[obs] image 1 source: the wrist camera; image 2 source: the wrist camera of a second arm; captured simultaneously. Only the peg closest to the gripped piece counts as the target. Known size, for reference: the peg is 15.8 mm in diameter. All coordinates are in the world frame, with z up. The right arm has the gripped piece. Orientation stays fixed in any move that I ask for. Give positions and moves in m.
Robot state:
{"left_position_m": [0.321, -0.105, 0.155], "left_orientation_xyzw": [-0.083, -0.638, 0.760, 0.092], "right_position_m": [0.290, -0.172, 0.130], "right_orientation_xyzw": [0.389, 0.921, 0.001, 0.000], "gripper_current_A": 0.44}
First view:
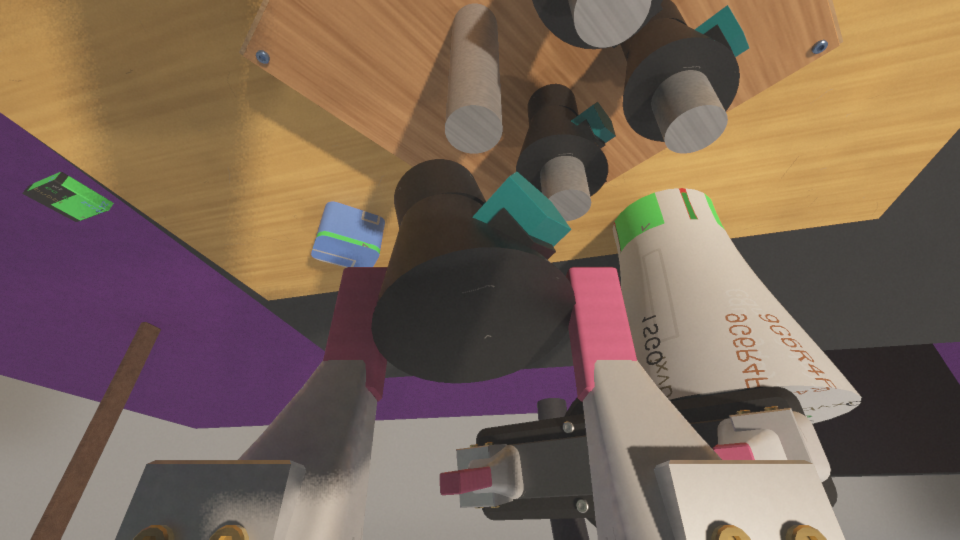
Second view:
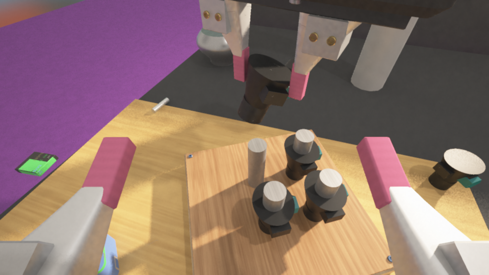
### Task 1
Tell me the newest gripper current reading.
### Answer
0.44 A

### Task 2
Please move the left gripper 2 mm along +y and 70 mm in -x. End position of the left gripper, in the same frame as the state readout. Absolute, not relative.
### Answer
[0.251, -0.103, 0.155]
